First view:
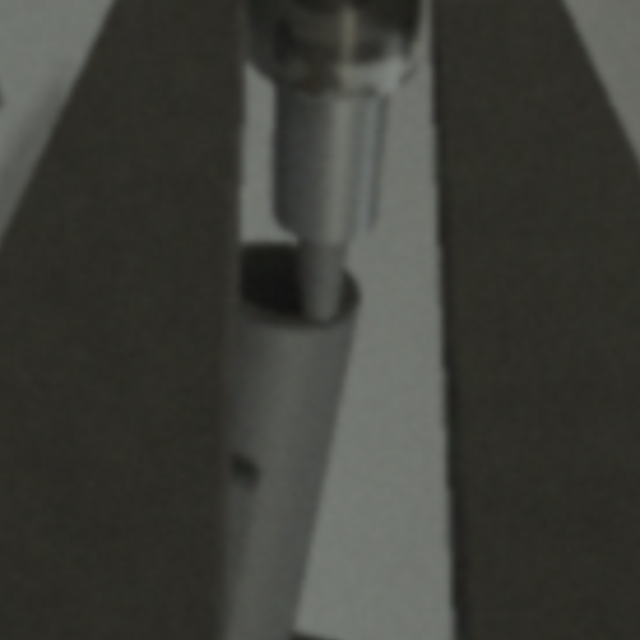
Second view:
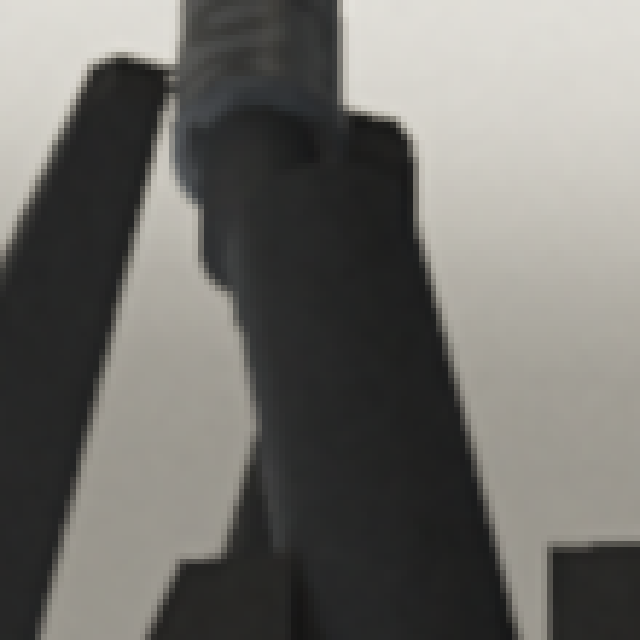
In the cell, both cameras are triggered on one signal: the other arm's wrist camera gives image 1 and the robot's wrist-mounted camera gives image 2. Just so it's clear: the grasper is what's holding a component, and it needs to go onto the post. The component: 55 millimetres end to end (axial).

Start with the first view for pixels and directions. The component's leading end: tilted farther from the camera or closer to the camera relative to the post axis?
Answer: farther

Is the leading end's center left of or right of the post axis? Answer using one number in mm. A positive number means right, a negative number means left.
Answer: -2.4

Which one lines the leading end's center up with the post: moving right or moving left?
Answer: right

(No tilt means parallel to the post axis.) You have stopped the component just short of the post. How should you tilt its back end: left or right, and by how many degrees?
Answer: Right, 7°

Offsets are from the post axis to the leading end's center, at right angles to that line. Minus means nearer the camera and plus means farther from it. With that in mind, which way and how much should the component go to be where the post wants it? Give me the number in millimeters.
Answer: -7.4 mm

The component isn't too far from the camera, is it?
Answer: Yes, it is.
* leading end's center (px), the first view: (284, 281)
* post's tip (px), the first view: (319, 310)
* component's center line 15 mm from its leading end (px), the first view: (249, 464)
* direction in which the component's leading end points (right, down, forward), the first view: [0.17, -0.91, -0.38]
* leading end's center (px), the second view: (323, 242)
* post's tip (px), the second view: (253, 318)
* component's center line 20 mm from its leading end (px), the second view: (368, 462)
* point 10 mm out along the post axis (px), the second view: (250, 414)
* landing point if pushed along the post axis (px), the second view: (323, 214)
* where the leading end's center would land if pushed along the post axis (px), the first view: (286, 243)

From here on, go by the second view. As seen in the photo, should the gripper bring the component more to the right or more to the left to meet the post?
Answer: It should bring it more to the left.

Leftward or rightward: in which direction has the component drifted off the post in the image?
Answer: Rightward
